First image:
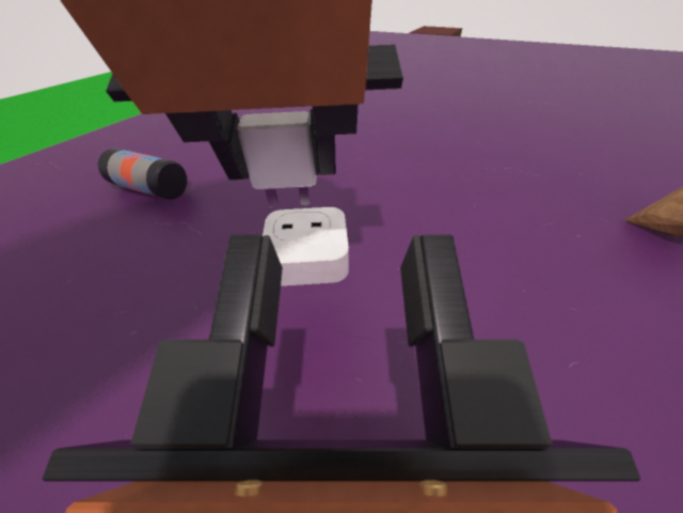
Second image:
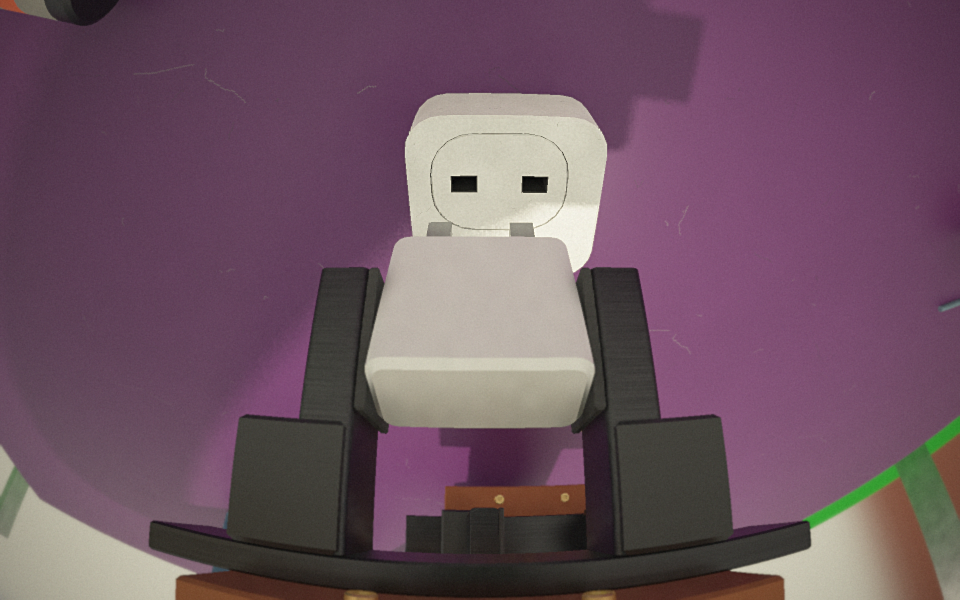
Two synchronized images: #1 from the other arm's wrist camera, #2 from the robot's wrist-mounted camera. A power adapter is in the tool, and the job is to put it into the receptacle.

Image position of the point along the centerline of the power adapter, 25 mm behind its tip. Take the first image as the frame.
x=283, y=171
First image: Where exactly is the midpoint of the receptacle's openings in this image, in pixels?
x=301, y=225
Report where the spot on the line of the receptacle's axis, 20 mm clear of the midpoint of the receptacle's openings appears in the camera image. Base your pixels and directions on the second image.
x=502, y=217
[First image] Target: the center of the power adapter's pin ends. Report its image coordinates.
x=289, y=204
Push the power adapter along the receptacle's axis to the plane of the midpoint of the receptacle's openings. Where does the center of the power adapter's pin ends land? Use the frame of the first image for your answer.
x=294, y=227
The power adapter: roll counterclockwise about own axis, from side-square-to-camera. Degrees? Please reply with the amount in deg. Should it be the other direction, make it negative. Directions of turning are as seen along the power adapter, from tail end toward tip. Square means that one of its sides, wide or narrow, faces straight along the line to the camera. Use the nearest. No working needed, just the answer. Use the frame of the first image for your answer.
-9
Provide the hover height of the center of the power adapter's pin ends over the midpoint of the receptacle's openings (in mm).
21.4 mm
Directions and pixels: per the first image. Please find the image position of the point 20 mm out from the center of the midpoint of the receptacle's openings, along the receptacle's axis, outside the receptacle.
x=298, y=203
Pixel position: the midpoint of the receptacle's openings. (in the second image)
x=499, y=184
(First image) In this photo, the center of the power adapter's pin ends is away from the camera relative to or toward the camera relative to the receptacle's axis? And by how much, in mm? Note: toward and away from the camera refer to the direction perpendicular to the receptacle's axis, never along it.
toward, 1.5 mm
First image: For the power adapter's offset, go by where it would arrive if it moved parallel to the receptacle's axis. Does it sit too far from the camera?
No.
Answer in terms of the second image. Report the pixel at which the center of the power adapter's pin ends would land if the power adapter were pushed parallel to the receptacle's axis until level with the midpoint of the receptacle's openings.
x=480, y=190
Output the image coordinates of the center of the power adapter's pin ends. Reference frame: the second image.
x=480, y=227
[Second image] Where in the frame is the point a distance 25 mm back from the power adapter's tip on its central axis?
x=480, y=285
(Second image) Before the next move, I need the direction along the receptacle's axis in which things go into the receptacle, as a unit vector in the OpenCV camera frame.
[0.00, -0.67, 0.75]
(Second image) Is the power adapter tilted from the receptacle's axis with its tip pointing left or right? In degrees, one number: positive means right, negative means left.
0
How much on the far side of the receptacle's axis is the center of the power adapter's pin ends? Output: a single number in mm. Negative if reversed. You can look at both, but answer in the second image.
2.0
